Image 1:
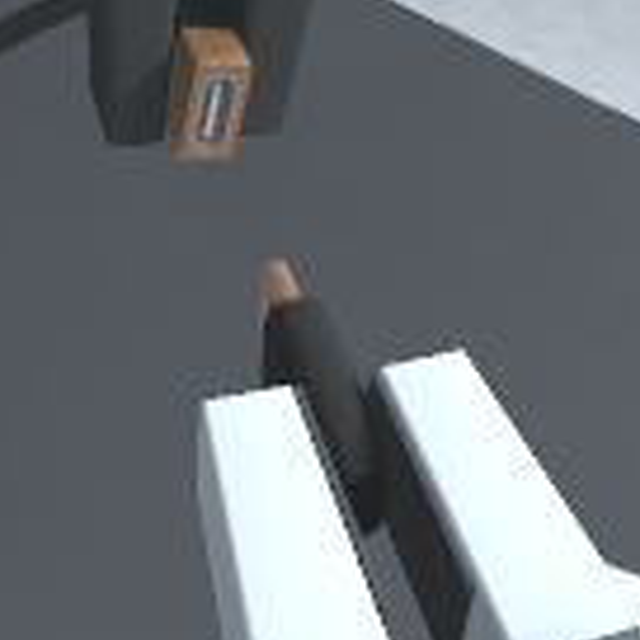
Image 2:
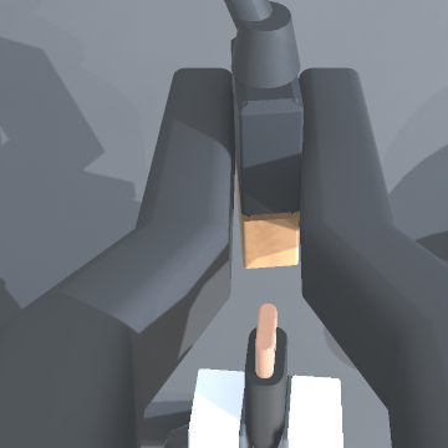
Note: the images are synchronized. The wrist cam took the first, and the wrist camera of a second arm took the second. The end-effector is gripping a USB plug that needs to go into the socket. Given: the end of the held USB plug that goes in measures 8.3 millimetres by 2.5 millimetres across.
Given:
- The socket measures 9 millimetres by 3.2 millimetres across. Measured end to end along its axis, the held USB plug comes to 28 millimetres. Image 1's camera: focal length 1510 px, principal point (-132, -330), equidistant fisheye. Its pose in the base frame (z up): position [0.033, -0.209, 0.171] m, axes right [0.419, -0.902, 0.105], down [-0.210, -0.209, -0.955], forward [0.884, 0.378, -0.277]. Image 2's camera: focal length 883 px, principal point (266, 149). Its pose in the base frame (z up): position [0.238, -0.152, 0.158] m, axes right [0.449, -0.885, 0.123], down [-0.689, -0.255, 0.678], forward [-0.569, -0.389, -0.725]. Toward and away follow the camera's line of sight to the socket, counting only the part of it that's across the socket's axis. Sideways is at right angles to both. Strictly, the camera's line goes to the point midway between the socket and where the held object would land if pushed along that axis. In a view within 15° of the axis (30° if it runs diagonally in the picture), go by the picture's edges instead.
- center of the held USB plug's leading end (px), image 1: (272, 292)
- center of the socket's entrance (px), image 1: (214, 114)
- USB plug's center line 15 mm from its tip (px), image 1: (316, 400)
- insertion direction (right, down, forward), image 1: [-0.04, -0.30, 0.95]
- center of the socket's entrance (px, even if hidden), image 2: (266, 226)
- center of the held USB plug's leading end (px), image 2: (266, 326)
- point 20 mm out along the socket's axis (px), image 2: (266, 325)
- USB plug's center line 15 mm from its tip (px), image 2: (266, 384)
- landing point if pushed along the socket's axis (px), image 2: (265, 204)
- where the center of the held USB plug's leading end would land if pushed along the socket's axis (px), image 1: (211, 141)
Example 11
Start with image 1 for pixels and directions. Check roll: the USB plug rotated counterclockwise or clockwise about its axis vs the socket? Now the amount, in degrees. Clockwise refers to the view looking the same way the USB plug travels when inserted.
10° counterclockwise
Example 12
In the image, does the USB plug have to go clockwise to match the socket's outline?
Yes.
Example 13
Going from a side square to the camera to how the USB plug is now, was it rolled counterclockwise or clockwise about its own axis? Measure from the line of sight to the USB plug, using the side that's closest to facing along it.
clockwise
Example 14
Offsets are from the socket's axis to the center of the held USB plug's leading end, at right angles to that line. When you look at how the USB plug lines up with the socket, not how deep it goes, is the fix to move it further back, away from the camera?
No
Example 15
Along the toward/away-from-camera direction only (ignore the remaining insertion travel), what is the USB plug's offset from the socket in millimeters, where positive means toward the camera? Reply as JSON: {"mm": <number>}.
{"mm": -3.2}
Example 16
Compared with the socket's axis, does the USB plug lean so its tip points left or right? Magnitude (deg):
0°
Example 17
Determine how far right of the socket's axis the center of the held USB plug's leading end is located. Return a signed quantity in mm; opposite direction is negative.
-1.5
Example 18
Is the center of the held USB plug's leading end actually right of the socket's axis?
no
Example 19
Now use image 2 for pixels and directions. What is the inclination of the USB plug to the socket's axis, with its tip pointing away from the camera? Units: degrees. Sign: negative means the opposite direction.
+1
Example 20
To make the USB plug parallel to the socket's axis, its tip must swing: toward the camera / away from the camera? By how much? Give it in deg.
1° toward
